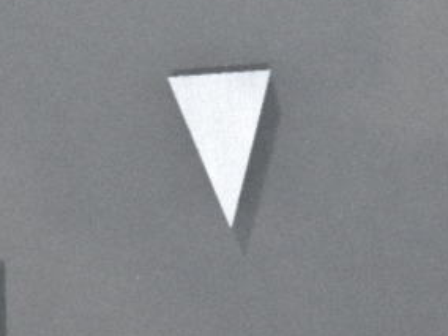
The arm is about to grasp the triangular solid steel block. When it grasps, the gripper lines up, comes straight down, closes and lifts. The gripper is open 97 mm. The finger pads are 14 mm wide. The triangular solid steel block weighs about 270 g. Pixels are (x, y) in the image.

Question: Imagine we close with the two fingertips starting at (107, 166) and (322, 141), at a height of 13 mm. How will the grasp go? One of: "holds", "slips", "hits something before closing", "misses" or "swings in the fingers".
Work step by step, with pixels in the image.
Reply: Way in: clear.
The fingers overlap it by 12 mm from their tips.
Width at the pads: 21 mm
Once gripped, the pads press on it about 20° from head-on.
Weight: about 270 g
Center of mass: (223, 119), 15 mm horizontally from the middle of where it's gripped
The pads can hold that.
Answer: holds
